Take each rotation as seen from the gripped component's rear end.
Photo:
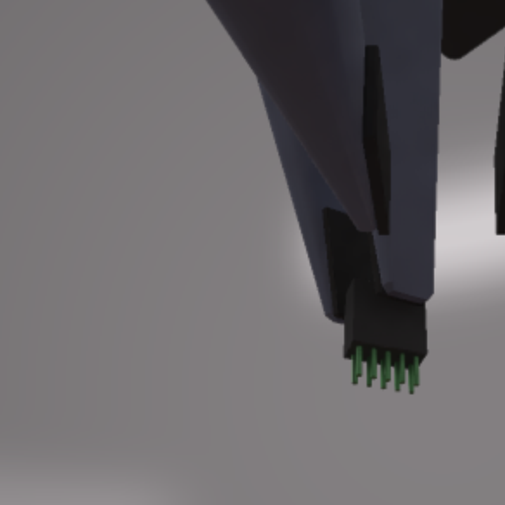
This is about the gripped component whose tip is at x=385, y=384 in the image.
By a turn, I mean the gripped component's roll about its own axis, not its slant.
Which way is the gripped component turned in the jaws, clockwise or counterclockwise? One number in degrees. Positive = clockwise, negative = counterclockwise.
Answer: +26
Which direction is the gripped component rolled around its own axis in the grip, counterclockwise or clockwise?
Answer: Clockwise
